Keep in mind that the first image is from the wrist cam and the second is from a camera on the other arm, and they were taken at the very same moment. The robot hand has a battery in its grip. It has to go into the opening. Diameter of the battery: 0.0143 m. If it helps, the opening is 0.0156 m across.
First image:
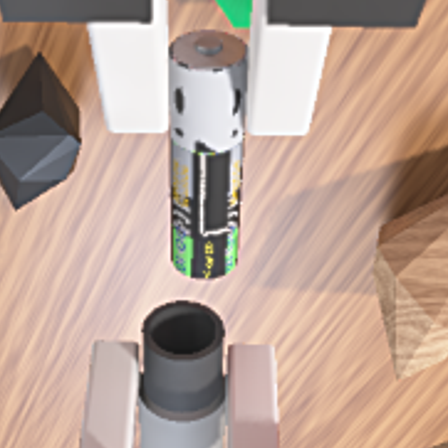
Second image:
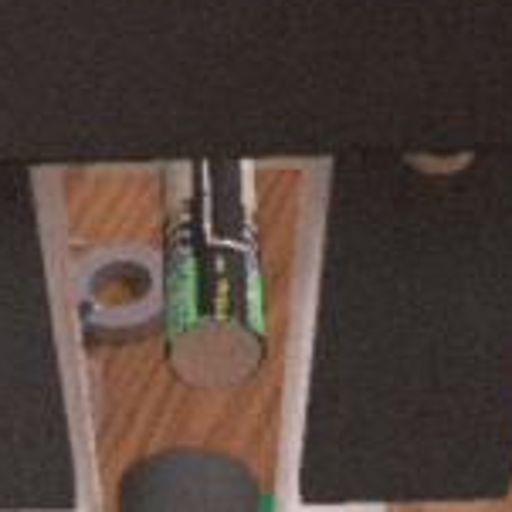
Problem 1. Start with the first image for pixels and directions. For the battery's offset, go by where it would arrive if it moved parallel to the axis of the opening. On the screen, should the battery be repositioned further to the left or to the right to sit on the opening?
It should be repositioned further to the left.
